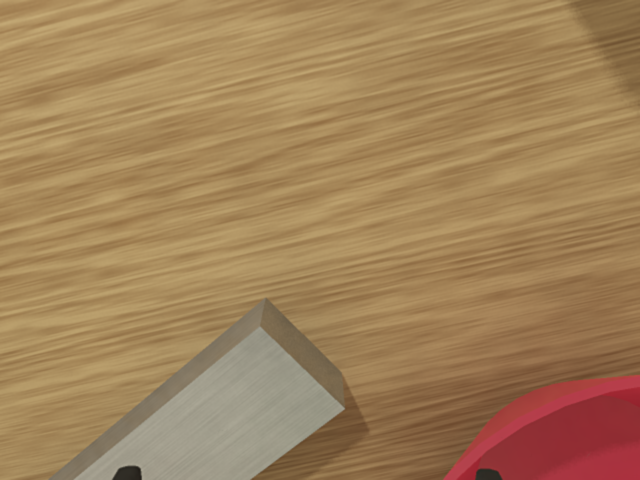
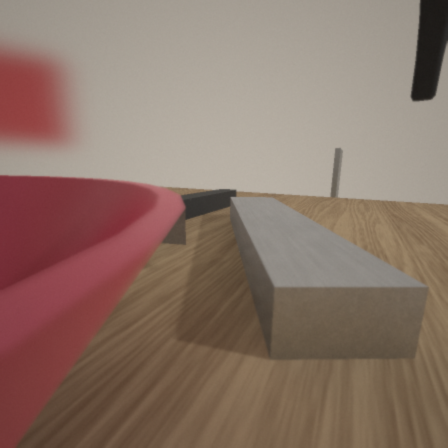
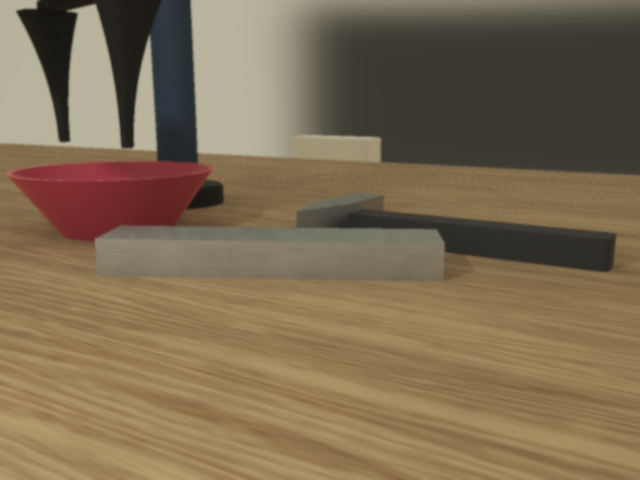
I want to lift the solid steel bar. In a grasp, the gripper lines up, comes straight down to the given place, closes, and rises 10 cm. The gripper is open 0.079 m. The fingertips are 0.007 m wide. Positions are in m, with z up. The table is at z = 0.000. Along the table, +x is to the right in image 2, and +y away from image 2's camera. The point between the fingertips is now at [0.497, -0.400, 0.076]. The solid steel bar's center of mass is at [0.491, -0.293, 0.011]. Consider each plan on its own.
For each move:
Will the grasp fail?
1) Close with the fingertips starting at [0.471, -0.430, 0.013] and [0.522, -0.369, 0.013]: Yes
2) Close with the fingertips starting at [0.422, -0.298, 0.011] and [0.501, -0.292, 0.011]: Yes
